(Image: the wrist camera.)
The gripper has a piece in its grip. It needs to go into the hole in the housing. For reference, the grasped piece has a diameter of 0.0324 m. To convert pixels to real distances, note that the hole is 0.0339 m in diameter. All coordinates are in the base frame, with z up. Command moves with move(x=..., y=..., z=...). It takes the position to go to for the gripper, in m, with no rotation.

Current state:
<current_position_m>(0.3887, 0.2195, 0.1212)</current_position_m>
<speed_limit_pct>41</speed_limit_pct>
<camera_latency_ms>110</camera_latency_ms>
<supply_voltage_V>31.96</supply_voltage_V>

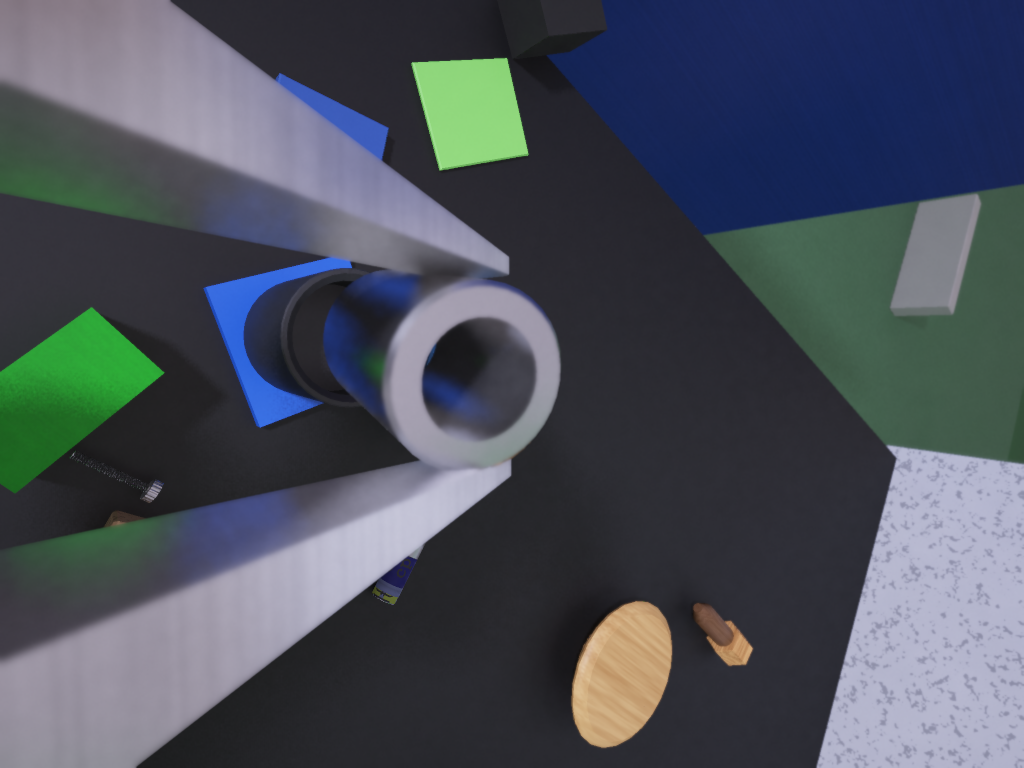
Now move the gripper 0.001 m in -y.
move(x=0.3887, y=0.2185, z=0.1212)
